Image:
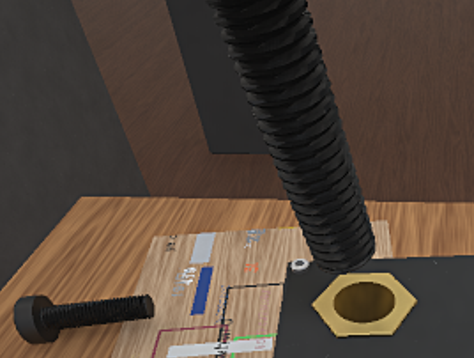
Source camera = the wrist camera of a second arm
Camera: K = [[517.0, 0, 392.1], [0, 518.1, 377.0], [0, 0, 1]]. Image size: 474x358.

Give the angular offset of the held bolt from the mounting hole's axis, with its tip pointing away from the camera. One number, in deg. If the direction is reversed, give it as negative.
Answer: 3

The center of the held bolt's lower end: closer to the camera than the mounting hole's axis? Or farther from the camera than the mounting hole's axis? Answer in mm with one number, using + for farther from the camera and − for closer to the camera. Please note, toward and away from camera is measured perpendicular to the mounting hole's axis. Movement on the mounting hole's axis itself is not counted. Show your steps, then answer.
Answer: Tip at (345, 253), mounting hole at (364, 301)
Gap along the axis ≈ 21.3 mm
Pushed straight in, it lands at (351, 306)
Its miss has a component of 3.3 px closer to the camera
Scale that way ≈ 1.97 px/mm
Offset = 3.3 / 1.97 = 1.7 mm
Answer: -1.7

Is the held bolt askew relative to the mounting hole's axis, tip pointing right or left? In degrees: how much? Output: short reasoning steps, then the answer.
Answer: Tip at (345, 253)
50 mm back along its center line: (286, 84)
If it were straight, that would be at (326, 72)
The difference has a component of 40.7 px left
At about 4.38 px/mm, that's 40.7 / 4.38 = 9.3 mm
Its rear end leans asin(9.3 / 50) = 11° that way, so its tip points right
Answer: Right, 11 deg
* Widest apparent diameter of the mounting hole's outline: 62 px
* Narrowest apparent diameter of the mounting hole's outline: 41 px
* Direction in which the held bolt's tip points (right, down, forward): [0.20, 0.58, 0.79]
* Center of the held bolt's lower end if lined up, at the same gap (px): (360, 248)
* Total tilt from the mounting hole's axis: 11 deg
